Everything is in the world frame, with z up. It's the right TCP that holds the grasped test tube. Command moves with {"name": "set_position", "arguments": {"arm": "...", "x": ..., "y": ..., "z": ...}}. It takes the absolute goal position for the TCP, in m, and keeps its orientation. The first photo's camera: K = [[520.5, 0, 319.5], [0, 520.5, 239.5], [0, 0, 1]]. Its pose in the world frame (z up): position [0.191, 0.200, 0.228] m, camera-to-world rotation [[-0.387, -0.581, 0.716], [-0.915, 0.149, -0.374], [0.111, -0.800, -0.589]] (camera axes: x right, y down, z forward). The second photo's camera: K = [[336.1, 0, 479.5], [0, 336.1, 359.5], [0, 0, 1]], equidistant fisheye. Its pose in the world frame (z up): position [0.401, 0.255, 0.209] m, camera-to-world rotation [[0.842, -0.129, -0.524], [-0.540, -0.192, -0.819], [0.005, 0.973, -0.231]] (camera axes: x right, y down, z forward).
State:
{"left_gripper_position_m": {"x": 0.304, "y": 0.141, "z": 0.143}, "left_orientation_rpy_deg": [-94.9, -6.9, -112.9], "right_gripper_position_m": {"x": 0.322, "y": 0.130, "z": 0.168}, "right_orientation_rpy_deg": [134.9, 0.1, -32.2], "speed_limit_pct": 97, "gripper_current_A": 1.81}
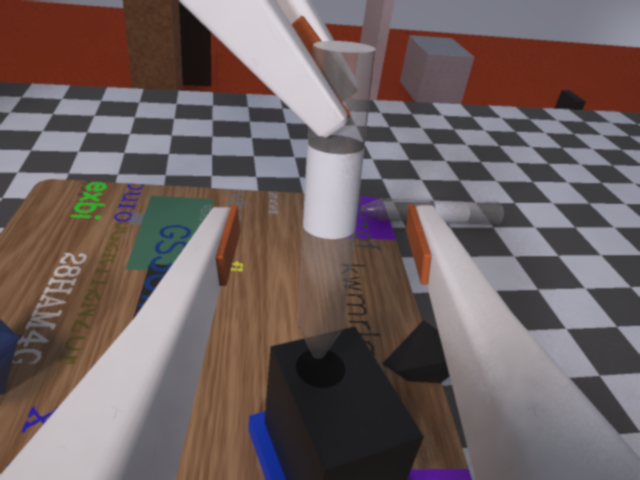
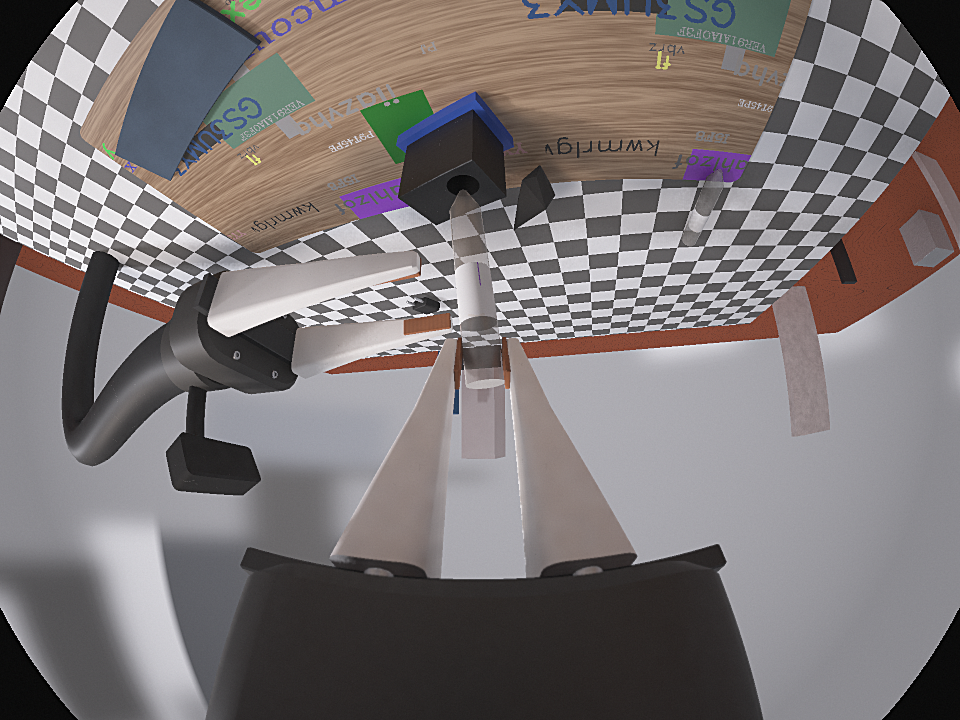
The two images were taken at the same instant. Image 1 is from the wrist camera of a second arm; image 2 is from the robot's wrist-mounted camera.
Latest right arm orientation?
[134.9, 0.1, -32.2]

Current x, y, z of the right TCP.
{"x": 0.322, "y": 0.130, "z": 0.168}

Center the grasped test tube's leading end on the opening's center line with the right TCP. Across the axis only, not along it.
{"name": "set_position", "arguments": {"arm": "right", "x": 0.321, "y": 0.129, "z": 0.168}}

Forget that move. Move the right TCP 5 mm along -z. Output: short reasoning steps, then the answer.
Now at {"x": 0.322, "y": 0.130, "z": 0.168}
Move by {"x": 0.000, "y": 0.000, "z": -0.005}
x: 0.322 + 0.000 = 0.322
y: 0.130 + 0.000 = 0.130
z: 0.168 - 0.005 = 0.163
Answer: {"name": "set_position", "arguments": {"arm": "right", "x": 0.322, "y": 0.130, "z": 0.163}}
